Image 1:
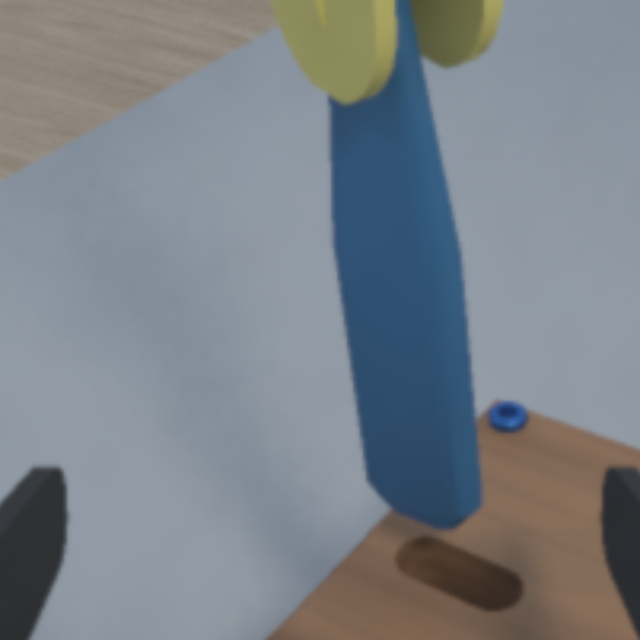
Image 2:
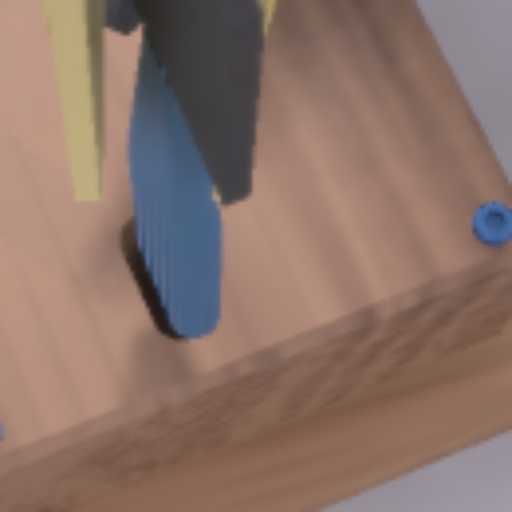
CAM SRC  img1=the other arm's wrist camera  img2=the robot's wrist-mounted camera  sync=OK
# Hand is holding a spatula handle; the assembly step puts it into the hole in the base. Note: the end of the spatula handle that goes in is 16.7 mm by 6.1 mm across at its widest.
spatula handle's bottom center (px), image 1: [426, 513]
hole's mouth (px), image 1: [458, 572]
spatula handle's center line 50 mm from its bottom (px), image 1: [384, 155]
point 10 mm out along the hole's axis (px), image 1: [453, 516]
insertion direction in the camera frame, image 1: [0.11, 0.82, 0.56]
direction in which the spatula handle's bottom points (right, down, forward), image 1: [0.13, 0.86, 0.50]
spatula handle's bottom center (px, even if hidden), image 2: [178, 284]
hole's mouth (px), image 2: [165, 275]
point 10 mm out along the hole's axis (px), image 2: [165, 248]
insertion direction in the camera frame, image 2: [0.00, 0.27, 0.96]
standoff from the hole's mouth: 8.3 mm
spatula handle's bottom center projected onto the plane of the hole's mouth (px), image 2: [177, 305]
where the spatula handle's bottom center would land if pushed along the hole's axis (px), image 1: [430, 560]
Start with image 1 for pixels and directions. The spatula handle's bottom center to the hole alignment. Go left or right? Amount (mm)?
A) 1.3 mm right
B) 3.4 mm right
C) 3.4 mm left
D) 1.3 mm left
B
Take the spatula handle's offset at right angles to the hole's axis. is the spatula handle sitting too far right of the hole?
no
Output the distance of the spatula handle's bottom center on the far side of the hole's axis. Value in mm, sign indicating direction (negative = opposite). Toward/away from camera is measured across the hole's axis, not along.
+2.7
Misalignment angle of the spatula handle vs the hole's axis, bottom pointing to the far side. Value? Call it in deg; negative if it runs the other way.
-4
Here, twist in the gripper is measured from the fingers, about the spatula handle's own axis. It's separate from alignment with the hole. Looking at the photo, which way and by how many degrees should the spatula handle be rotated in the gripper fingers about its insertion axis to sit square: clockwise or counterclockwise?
clockwise, 22°
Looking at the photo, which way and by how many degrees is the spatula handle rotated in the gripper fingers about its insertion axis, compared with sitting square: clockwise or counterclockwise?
counterclockwise, 22°
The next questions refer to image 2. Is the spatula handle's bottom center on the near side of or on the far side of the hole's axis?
near side
